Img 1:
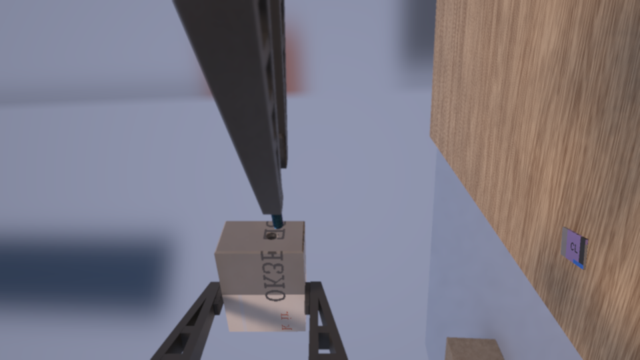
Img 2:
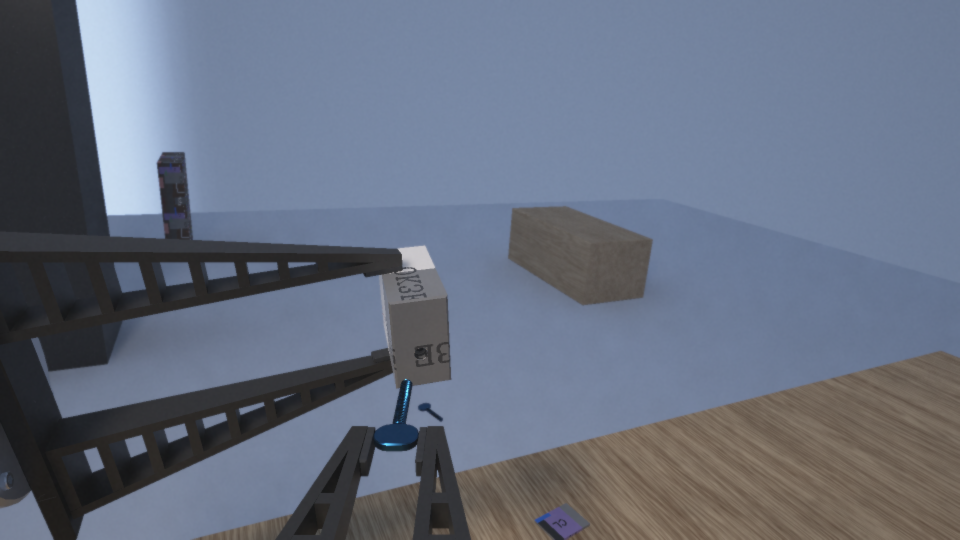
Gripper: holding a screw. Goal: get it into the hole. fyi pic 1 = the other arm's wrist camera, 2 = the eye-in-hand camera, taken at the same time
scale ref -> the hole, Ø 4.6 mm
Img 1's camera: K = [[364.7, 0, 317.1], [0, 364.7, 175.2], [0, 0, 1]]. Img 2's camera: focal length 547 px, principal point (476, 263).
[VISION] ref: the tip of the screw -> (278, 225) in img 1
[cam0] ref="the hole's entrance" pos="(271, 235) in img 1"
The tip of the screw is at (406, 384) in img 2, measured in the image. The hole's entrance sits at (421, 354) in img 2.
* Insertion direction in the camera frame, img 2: [-0.25, -0.38, 0.89]
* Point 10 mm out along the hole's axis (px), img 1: (270, 216)

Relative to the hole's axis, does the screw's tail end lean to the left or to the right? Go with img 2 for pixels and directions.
Left

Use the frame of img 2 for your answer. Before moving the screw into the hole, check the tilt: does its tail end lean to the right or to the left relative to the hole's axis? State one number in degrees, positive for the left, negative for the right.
14
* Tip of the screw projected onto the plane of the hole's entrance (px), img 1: (279, 246)

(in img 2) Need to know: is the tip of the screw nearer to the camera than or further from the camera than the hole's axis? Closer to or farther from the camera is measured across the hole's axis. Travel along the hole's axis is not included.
Further

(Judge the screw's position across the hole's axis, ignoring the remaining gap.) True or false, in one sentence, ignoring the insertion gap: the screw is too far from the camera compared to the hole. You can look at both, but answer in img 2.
True, it is too far from the camera.

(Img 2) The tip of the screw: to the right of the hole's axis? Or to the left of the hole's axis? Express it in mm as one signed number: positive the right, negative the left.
-7.1
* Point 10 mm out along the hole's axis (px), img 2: (425, 370)
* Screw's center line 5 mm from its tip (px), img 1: (276, 216)
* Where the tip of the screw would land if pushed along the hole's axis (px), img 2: (402, 366)
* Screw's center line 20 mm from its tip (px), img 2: (399, 423)

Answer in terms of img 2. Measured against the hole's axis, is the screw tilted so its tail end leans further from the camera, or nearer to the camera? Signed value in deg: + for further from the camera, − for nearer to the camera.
-4

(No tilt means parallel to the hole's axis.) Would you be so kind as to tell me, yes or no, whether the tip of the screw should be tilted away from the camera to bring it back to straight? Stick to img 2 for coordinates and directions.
No
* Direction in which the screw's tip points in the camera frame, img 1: [0.02, 0.71, 0.71]
